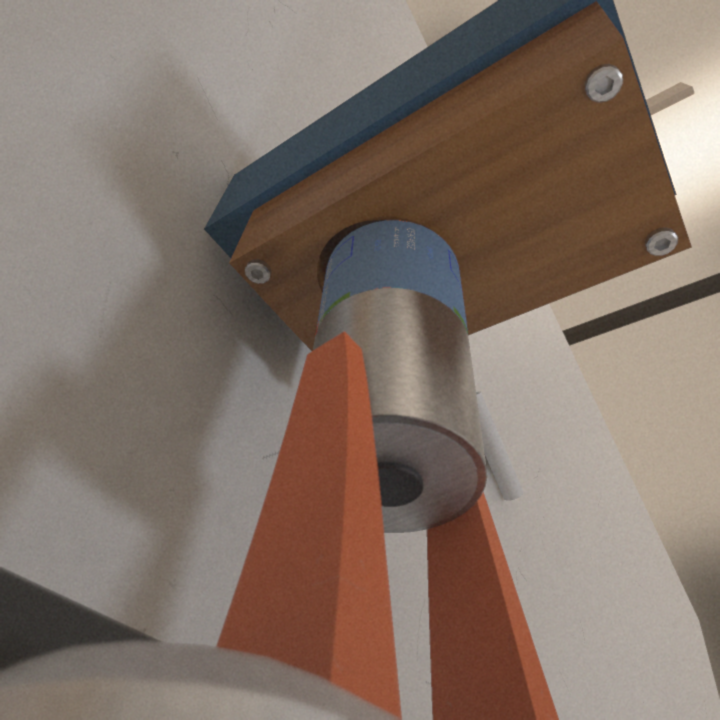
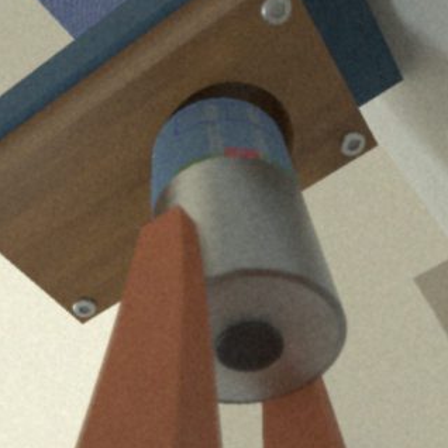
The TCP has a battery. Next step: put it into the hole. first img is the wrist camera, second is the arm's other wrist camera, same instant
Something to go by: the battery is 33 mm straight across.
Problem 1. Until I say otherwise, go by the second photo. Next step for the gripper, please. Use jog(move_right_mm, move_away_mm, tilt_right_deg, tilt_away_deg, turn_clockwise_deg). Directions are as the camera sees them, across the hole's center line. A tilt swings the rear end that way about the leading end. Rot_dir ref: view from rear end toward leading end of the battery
jog(3.3, -1.1, 4, -1, 0)
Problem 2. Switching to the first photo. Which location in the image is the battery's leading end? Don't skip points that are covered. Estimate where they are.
(392, 279)
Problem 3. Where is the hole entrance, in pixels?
(382, 278)
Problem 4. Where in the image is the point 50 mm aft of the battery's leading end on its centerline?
(390, 433)
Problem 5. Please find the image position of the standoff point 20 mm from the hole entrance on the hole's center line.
(375, 329)
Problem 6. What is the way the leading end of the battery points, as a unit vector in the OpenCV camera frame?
[0.04, -0.67, 0.74]
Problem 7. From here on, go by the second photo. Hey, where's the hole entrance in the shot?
(228, 146)
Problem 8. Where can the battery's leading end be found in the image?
(218, 159)
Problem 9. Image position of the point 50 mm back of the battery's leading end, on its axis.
(241, 298)
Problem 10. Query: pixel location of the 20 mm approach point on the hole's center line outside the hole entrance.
(242, 186)
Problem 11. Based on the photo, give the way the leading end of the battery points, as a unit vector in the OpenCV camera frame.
[-0.06, -0.61, 0.79]
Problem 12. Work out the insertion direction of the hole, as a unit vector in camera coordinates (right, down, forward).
[-0.11, -0.57, 0.81]
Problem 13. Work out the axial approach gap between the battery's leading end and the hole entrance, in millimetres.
3.0 mm
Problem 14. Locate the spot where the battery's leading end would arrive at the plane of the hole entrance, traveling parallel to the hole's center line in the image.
(217, 154)
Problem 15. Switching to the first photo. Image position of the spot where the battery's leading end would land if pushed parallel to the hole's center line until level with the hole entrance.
(393, 272)
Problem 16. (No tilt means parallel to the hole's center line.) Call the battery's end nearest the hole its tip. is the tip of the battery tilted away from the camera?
yes
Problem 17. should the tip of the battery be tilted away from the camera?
no
